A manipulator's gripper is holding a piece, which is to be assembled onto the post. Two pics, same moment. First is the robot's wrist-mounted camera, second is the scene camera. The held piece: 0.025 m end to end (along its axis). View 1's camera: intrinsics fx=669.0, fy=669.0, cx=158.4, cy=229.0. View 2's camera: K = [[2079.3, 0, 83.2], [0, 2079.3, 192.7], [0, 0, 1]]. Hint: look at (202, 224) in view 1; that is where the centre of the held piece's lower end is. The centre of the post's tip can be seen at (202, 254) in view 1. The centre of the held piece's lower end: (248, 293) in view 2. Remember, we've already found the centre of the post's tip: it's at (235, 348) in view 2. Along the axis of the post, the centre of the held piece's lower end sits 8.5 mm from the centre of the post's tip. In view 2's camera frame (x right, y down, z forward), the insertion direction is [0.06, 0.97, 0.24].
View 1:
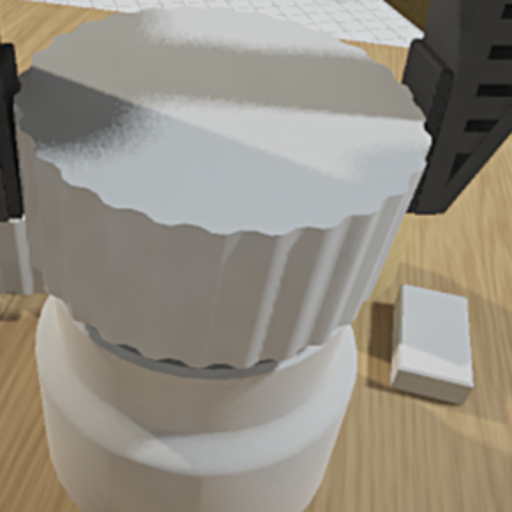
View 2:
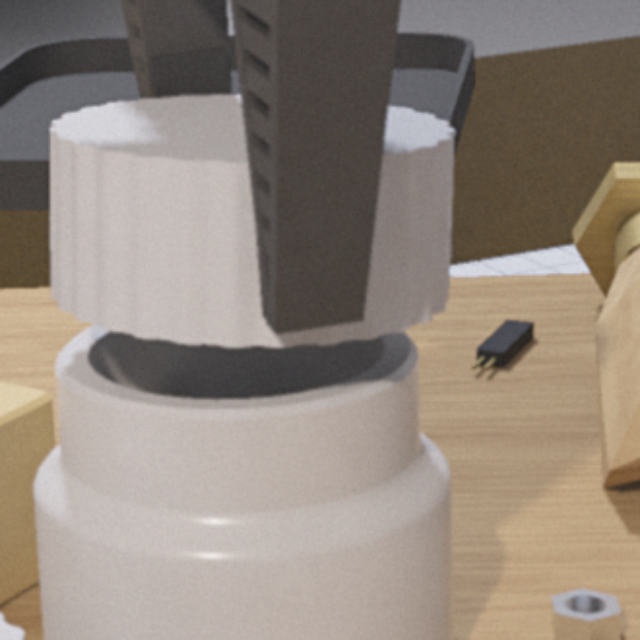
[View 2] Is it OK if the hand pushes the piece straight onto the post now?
Not yet. Swing the piece's top 3° left and 3° toward the camera, pivoting on its lower end. Move the piece 2.3 mm left. Then guide it straight on.
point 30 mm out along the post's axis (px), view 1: (217, 102)
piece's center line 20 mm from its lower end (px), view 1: (217, 123)
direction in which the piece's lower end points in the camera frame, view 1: [-0.07, 0.73, 0.68]
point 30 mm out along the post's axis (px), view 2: (226, 150)
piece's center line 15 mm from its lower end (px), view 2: (249, 192)
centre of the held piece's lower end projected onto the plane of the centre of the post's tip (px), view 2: (250, 348)
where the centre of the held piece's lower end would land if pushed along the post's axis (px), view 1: (199, 262)
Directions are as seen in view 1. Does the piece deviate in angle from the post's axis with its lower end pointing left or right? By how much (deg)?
left, 2°
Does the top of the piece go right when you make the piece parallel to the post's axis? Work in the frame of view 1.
no
